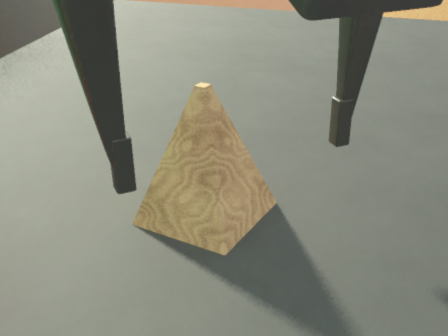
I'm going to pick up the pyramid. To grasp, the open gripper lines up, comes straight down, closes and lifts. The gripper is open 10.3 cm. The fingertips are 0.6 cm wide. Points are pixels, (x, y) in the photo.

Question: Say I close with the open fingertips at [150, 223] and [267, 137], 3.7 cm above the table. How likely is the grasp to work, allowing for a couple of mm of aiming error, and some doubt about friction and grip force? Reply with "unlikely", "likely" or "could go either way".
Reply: could go either way
